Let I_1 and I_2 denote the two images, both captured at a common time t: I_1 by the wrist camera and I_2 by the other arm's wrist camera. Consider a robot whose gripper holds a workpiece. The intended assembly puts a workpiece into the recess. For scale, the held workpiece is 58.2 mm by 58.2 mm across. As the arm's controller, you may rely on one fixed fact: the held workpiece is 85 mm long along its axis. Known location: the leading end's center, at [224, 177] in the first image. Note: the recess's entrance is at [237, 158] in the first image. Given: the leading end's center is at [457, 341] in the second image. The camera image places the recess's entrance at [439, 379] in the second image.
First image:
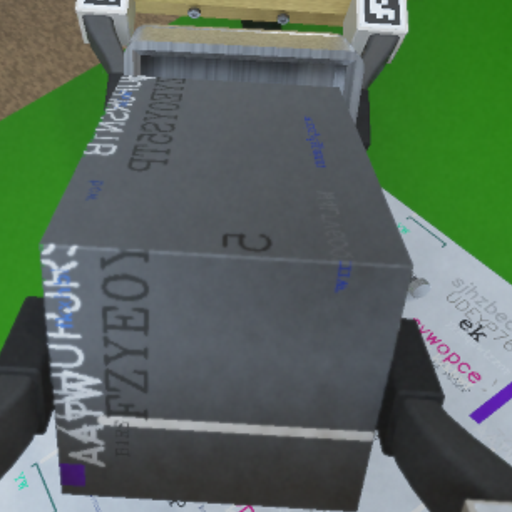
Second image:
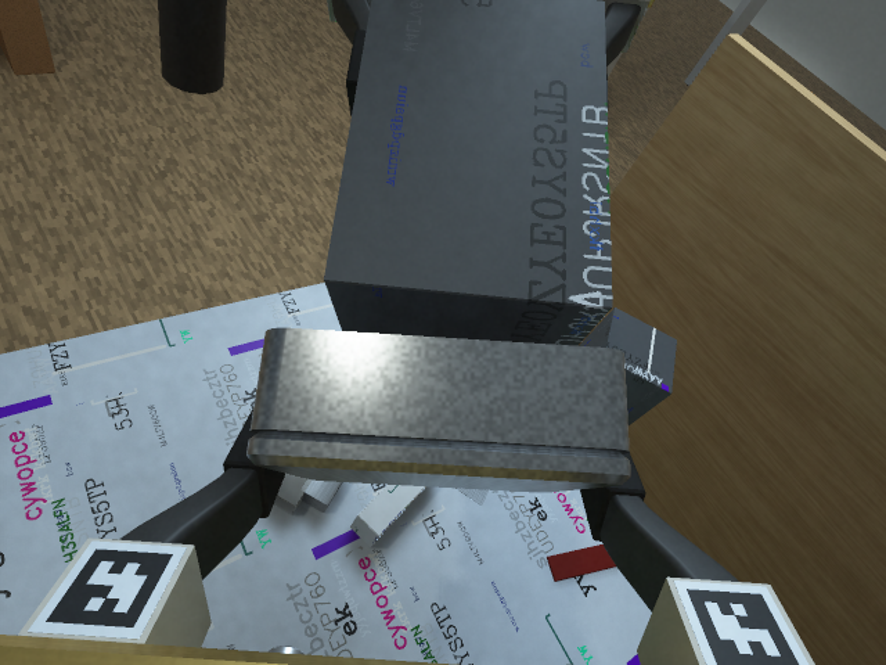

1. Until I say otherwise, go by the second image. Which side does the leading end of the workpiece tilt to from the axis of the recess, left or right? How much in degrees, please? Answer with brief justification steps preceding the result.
Leading end at [457, 341]
50 mm back along its center line: [470, 173]
If it were straight, that would be at [465, 169]
The difference has a component of 5.5 px right
At about 3.58 px/mm, that's 5.5 / 3.58 = 1.5 mm
Its tail end leans asin(1.5 / 50) = 2° that way, so its leading end points left
Final answer: left, 2°

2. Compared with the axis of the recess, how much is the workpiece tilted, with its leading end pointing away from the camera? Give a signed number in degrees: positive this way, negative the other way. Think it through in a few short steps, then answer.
Leading end at [457, 341]
50 mm back along its center line: [470, 173]
If it were straight, that would be at [465, 169]
The difference has a component of 4.1 px away from the camera
At about 2.1 px/mm, that's 4.1 / 2.1 = 2.0 mm
Its tail end leans asin(2.0 / 50) = 2° that way, so its leading end points towards the camera
Final answer: -2

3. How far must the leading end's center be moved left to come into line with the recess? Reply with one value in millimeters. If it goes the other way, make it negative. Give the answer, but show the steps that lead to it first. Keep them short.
Leading end at [457, 341], recess at [439, 379]
Gap along the axis ≈ 10.2 mm
Pushed straight in, it lands at [455, 381]
Its miss has a component of 16.2 px right
Scale that way ≈ 4.13 px/mm
Offset = 16.2 / 4.13 = 3.9 mm
Final answer: 3.9

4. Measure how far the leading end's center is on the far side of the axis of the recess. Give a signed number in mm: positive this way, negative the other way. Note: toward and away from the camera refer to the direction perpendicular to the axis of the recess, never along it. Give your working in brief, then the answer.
The second image: leading end at [457, 341], recess at [439, 379]
The first image: leading end at [224, 177], recess at [237, 158]
Let g be the gap along the axis, d the offset away from the second image's camera, and s the offset to the right in the second image
s ≈ 3.9 mm
In the second image it looks 9.5 mm out along the axis: 0.98 g - 0.22 d = 9.5
In the first image it looks 5.2 mm out along the axis: 0.39 g + 0.9 d - 0.18 s = 5.2
Solving: g = 10.2 mm, d = 2.1 mm
Final answer: 2.1
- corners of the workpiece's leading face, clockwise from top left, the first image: [122, 74], [339, 86], [313, 267], [125, 256]
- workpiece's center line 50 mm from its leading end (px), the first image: [220, 278]
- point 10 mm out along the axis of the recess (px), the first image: [238, 171]
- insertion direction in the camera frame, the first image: [0.00, -0.44, 0.90]
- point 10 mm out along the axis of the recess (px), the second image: [441, 339]
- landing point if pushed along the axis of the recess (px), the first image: [223, 163]
